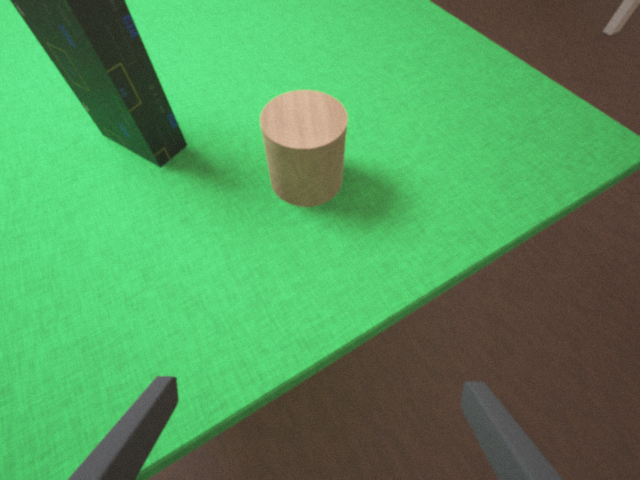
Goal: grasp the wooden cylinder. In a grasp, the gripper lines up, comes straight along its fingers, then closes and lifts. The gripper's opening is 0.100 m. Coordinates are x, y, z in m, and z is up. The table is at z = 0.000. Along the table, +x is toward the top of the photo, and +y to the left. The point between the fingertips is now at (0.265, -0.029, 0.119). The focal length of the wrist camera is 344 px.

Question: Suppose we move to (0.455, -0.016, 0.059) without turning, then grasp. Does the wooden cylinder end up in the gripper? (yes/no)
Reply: yes
